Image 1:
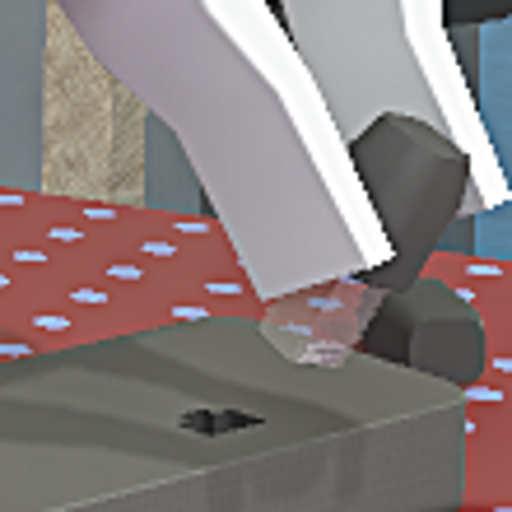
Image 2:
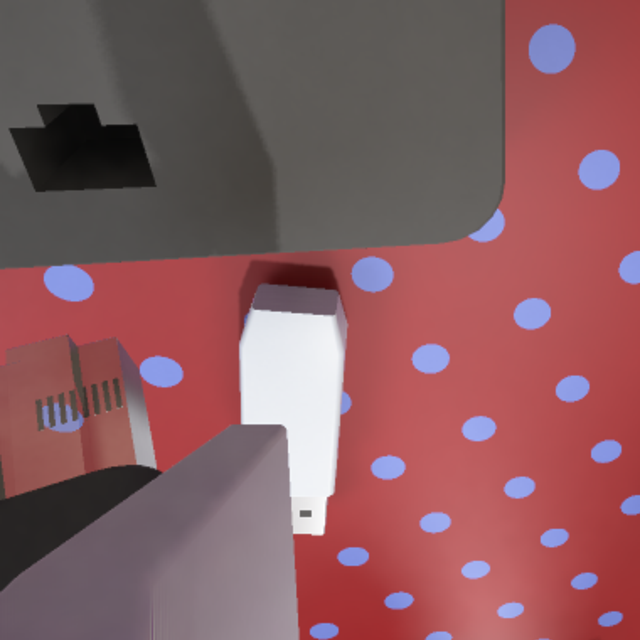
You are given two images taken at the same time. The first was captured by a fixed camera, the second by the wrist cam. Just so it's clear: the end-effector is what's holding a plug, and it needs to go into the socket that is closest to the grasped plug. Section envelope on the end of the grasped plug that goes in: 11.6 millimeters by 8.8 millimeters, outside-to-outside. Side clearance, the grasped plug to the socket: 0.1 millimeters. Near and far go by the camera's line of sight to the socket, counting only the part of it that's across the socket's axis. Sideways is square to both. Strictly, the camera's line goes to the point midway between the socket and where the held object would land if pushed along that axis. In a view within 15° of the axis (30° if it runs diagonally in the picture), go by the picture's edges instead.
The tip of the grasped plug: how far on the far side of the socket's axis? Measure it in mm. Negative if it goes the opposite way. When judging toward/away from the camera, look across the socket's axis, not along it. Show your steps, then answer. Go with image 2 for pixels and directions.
Image 2: tip at [62, 369], socket at [85, 158]
Image 1: tip at [297, 350], socket at [220, 422]
Let g be the gap along the axis, d the offset away from image 2's camera, and s the offset to the right in image 2
s ≈ 9.3 mm
In image 2 it looks 17.6 mm out along the axis: 0.51 g + 0.85 d - 0.09 s = 17.6
In image 1 it looks 10.4 mm out along the axis: 0.95 g - 0.3 d + 0.02 s = 10.4
Solving: g = 14.8 mm, d = 12.8 mm
Answer: 12.8
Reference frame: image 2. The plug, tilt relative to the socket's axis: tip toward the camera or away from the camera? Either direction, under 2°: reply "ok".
toward
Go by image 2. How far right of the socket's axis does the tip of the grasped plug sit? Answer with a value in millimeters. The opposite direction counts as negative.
9.3
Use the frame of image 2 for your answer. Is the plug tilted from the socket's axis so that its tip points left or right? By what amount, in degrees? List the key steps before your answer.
Tip at [62, 369]
10 mm back along its center line: [73, 459]
If it were straight, that would be at [18, 442]
The difference has a component of 58.7 px right
At about 12.73 px/mm, that's 58.7 / 12.73 = 4.6 mm
Its back end leans asin(4.6 / 10) = 27° that way, so its tip points left
Answer: left, 27°
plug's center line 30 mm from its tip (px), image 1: [408, 169]
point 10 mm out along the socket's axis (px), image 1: [221, 353]
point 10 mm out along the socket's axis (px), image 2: [45, 200]
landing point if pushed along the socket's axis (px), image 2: [112, 288]
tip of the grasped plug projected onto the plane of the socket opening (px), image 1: [295, 456]
